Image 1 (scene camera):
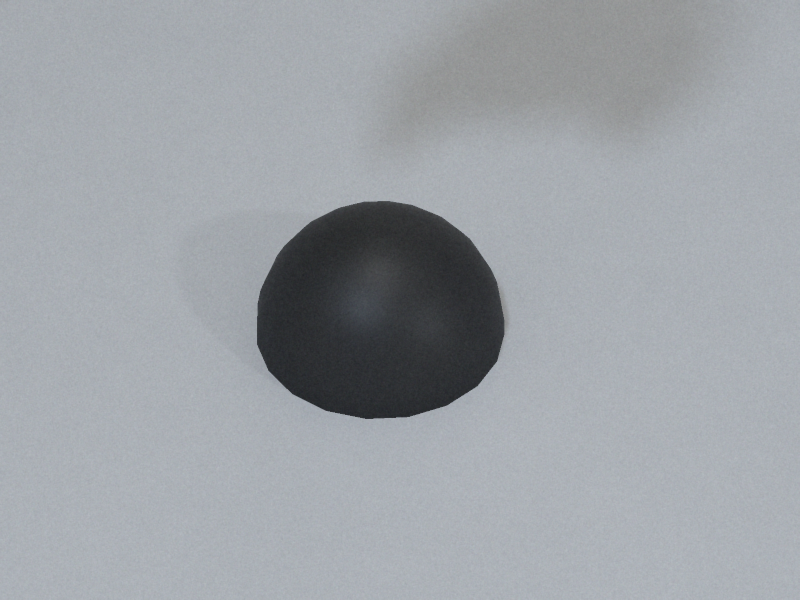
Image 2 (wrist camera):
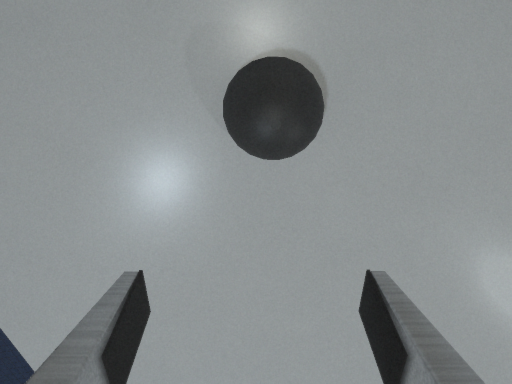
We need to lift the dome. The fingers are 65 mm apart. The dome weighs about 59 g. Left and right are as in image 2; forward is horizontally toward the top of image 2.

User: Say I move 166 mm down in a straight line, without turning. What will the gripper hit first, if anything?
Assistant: The dome
